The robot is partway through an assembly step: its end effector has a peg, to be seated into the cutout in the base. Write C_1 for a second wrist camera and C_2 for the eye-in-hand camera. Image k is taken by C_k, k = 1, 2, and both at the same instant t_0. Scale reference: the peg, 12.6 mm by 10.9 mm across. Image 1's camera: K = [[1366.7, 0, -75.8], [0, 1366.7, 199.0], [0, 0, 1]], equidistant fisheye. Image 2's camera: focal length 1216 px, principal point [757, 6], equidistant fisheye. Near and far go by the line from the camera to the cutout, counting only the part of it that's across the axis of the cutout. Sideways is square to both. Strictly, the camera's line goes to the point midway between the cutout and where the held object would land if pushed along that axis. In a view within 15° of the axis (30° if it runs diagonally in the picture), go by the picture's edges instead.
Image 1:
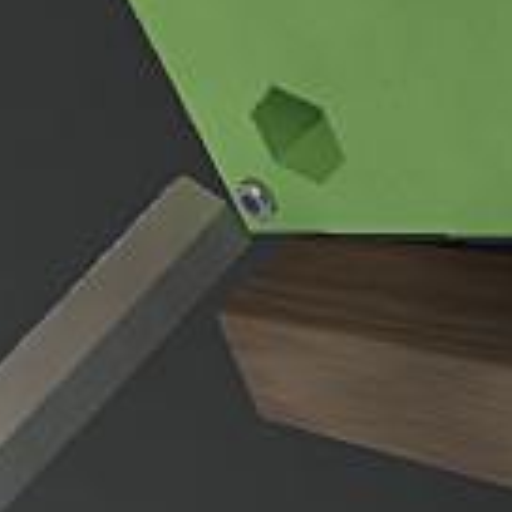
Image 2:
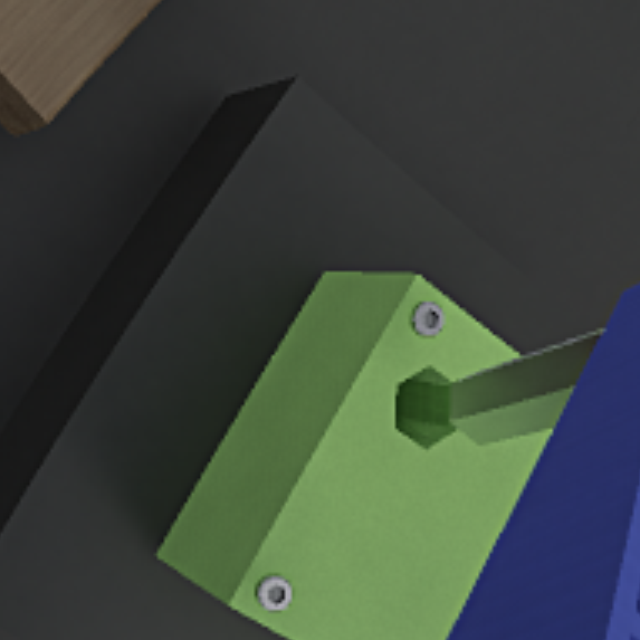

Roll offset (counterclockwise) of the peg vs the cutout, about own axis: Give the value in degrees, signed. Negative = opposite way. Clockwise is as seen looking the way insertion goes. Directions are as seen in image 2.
-8
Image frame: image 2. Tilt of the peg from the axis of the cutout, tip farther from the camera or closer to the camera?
Farther
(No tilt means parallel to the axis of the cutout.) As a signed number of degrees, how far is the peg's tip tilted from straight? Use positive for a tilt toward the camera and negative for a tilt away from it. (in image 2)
-6°
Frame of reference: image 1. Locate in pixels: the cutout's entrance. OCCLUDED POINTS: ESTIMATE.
[297, 136]
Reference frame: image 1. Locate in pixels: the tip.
[210, 212]
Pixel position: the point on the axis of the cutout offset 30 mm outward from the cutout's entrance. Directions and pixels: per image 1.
[135, 282]
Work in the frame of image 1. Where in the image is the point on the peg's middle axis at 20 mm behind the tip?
[96, 335]
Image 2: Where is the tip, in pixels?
[480, 407]
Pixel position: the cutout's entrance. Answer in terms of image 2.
[427, 407]
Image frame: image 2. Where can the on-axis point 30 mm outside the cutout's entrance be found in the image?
[531, 426]
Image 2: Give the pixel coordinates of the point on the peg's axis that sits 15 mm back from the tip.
[529, 393]
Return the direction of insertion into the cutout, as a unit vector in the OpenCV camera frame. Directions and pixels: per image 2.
[-0.72, 0.16, 0.67]
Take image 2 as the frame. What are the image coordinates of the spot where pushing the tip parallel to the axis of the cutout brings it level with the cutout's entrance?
[429, 398]
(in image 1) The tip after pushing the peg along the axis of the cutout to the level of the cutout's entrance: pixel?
[290, 140]
